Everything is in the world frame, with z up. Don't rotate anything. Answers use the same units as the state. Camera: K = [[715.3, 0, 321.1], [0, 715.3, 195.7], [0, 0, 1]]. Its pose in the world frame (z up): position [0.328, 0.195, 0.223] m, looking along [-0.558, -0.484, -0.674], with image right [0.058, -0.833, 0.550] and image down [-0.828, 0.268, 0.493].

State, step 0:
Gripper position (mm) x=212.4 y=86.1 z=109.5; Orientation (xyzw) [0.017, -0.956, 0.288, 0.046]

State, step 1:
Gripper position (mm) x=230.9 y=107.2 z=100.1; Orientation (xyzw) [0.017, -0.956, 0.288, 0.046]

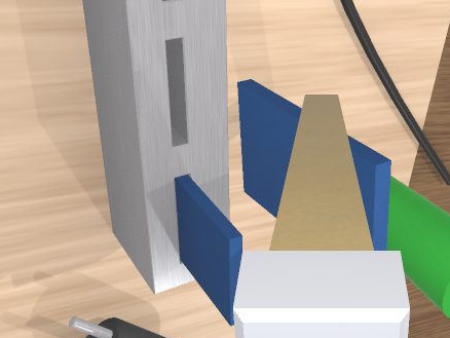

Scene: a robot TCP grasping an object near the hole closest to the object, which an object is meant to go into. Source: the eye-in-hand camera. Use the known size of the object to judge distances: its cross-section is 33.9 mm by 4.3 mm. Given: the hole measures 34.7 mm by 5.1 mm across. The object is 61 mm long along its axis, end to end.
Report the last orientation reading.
[0.017, -0.956, 0.288, 0.046]

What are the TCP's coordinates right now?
x=230.9 y=107.2 z=100.1

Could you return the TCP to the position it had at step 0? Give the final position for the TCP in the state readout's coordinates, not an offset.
x=212.4 y=86.1 z=109.5

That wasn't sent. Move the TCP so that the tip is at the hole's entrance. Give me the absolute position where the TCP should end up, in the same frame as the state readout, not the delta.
x=235.1 y=116.8 z=74.8
